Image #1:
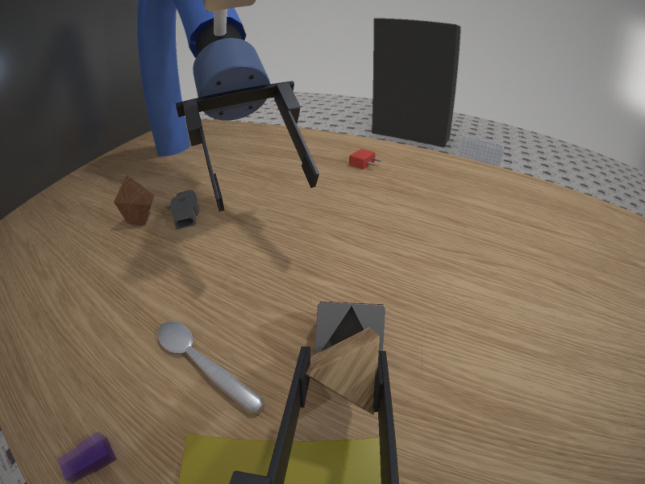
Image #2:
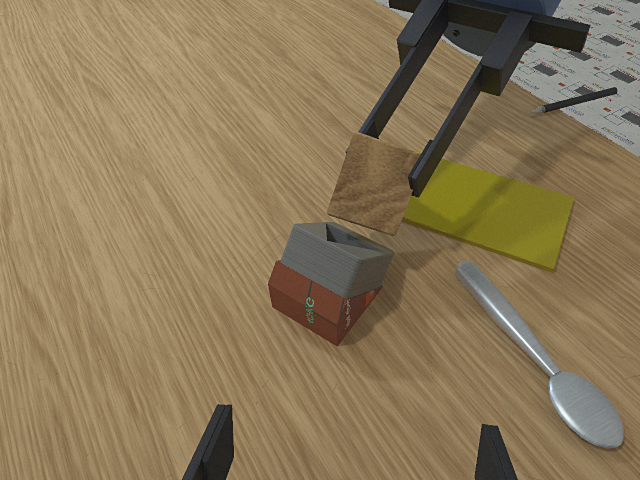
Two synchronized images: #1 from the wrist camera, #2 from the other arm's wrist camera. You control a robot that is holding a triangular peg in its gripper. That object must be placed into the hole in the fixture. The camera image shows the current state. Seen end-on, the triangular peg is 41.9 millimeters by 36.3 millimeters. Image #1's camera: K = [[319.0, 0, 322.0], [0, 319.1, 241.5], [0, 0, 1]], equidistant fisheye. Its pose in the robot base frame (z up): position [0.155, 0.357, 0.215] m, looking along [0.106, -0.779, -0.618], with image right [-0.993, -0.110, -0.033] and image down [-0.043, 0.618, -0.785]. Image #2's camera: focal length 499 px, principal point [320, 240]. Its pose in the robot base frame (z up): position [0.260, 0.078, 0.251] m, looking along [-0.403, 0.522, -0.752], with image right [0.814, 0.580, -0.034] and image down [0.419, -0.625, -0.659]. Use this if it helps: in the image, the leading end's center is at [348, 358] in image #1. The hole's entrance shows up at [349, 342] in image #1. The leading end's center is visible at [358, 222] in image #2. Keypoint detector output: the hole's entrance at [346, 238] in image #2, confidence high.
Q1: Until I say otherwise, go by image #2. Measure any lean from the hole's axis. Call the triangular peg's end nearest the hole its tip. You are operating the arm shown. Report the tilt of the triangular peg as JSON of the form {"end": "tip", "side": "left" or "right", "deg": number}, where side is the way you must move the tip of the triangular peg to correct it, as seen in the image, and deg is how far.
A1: {"end": "tip", "side": "left", "deg": 2}
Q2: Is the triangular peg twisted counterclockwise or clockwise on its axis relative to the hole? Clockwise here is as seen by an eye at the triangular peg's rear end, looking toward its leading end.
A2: clockwise
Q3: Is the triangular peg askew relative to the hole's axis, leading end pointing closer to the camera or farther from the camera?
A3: closer
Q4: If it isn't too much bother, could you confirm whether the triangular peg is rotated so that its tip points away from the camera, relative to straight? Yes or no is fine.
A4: No
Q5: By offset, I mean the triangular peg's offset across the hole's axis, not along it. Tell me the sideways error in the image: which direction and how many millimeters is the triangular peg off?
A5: Right, 3.1 mm
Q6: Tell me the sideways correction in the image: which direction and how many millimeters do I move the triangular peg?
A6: Left, 3.1 mm
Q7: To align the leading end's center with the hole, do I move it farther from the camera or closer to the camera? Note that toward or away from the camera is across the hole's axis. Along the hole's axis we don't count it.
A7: closer
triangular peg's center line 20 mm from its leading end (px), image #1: [350, 364]
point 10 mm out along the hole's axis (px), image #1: [349, 344]
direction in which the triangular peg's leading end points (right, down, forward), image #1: [0.04, 0.17, 0.99]
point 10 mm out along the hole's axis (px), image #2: [352, 222]
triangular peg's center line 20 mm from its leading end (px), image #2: [369, 190]
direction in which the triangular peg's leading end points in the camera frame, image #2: [-0.32, 0.93, 0.19]
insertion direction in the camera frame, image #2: [-0.35, 0.91, 0.24]
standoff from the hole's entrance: 9.7 mm
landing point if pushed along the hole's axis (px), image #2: [352, 237]
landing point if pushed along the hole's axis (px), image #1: [348, 355]
